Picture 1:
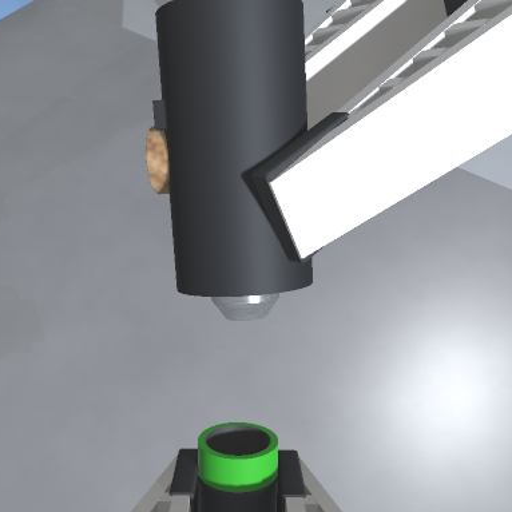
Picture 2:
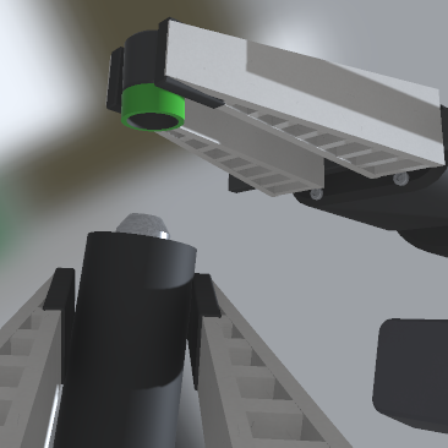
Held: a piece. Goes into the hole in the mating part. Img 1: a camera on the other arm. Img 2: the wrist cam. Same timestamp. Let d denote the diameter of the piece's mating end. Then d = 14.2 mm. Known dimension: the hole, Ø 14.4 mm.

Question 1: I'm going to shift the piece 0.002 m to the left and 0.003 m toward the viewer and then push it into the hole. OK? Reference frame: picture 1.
No. Tilt the piece's rear end 4° to the right and 5° toward the viewer, pivoting on its tip. Then make that move, and push it straight in.
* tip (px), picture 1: (246, 316)
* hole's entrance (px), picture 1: (237, 439)
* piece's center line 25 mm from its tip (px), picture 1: (239, 195)
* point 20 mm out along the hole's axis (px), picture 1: (238, 353)
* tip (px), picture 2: (145, 216)
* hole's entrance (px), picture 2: (152, 121)
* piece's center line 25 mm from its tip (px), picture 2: (131, 315)
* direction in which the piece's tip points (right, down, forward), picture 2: [0.15, -0.95, 0.26]
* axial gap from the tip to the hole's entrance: 0.027 m
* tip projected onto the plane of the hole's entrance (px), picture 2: (148, 118)
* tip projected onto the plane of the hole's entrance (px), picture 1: (245, 434)

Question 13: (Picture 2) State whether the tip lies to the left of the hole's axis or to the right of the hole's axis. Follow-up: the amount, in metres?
0.001 m left

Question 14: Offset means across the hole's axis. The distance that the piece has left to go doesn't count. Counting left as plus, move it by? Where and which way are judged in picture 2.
-1 mm

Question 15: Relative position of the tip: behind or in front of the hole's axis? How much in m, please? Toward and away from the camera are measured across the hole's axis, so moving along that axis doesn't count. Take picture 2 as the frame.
0.003 m in front

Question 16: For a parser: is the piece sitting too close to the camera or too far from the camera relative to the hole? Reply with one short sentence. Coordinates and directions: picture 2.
It is too close to the camera.
